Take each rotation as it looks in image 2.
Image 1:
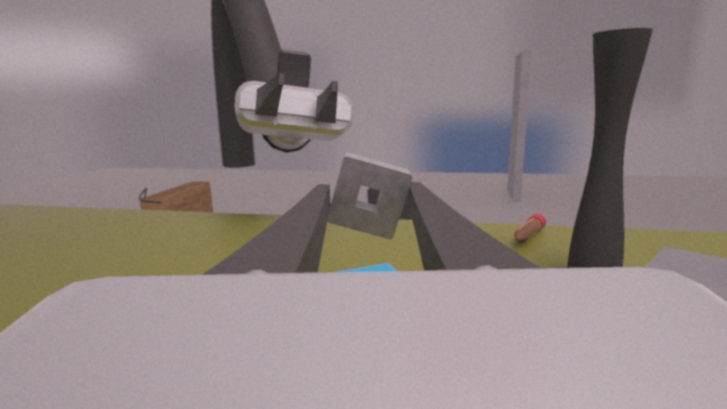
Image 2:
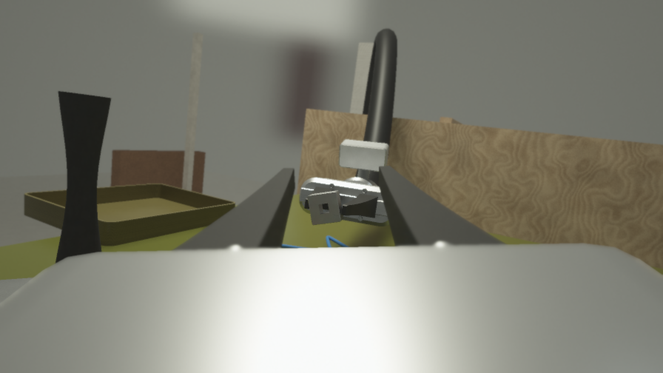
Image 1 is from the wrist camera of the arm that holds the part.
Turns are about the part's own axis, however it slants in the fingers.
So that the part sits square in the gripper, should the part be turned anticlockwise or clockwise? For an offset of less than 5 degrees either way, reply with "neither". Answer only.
clockwise

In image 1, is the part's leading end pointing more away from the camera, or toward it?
away

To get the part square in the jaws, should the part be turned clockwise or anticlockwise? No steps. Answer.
clockwise
